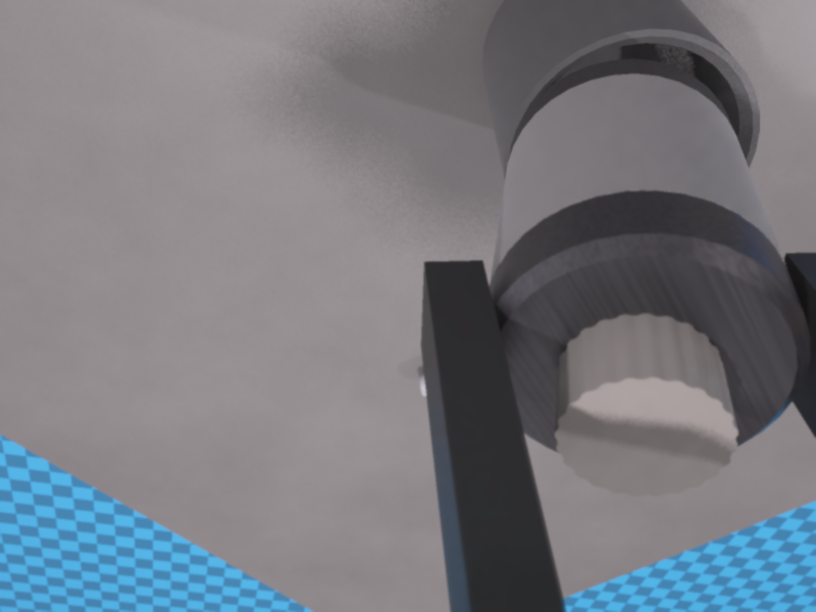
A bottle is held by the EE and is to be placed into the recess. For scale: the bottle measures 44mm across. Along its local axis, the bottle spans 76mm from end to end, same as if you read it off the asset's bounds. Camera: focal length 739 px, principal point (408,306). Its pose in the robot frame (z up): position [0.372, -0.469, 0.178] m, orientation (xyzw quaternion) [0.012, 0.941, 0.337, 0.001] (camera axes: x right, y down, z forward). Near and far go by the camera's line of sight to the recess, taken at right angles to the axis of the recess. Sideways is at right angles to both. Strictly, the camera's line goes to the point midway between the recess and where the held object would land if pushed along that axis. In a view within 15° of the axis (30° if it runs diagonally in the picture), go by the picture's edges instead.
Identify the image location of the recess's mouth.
(629,155)
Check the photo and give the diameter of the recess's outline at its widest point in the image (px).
233 px
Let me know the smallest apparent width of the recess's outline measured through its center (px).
185 px
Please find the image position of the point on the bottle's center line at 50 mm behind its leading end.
(631,314)
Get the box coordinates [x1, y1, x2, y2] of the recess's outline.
[519, 47, 742, 245]
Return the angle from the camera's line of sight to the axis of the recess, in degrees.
32°
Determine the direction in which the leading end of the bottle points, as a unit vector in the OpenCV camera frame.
[0.17, -0.62, 0.77]
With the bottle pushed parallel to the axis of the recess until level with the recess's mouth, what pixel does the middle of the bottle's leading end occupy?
(610,147)
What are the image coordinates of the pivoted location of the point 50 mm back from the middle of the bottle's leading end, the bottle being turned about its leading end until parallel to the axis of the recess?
(691,321)
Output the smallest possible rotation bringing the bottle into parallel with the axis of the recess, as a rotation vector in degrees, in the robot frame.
[-1, -10, 0]
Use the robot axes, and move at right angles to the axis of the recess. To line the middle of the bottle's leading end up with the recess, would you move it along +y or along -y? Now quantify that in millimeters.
+y, 2.1 mm
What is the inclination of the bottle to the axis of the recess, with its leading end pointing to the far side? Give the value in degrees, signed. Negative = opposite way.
6
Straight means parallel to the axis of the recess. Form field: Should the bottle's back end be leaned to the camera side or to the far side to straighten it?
The back end should be leaned 6° to the far side.
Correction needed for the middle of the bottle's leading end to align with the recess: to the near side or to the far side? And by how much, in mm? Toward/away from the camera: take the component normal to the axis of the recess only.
far side, 4.0 mm
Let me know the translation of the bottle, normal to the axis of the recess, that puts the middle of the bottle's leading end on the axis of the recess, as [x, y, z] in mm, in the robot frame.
[-4.3, 2.1, 0.0]
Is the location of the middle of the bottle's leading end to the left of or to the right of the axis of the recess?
left
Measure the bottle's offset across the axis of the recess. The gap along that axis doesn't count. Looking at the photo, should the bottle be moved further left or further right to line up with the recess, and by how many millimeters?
Further right, 2.7 mm
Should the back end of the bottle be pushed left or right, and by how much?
Right, 8°
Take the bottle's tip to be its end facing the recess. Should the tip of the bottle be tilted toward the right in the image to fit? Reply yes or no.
no
